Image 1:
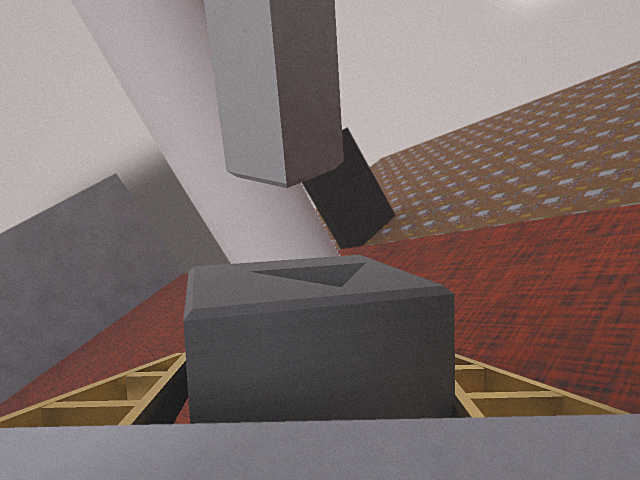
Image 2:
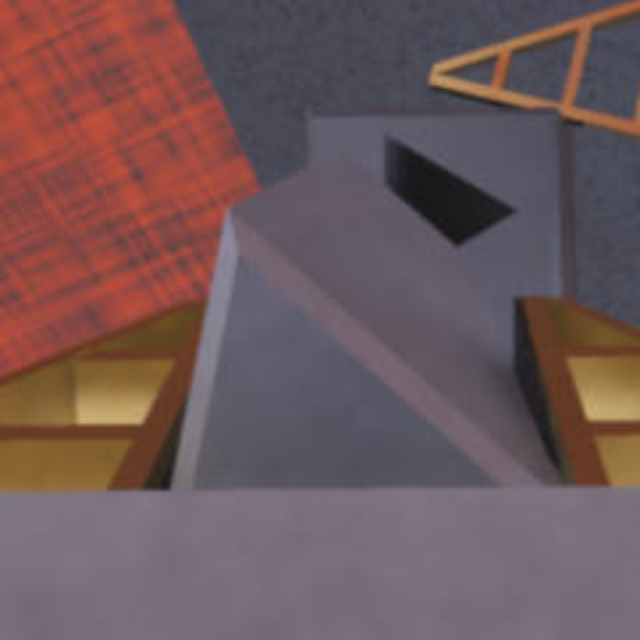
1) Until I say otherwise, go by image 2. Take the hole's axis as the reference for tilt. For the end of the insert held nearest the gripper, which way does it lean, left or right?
right
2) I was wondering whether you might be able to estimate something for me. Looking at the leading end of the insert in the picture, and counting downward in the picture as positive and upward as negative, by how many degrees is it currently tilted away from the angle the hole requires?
-5°
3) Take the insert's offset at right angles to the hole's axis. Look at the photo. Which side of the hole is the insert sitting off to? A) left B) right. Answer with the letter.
A
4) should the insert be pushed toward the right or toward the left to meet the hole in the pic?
toward the right
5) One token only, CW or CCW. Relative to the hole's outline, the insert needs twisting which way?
CCW
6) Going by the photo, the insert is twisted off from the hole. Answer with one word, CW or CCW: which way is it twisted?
CW
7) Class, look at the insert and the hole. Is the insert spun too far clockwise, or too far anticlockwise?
clockwise
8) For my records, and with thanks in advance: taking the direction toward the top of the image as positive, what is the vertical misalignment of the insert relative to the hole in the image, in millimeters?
-5 mm
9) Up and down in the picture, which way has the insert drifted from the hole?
Down
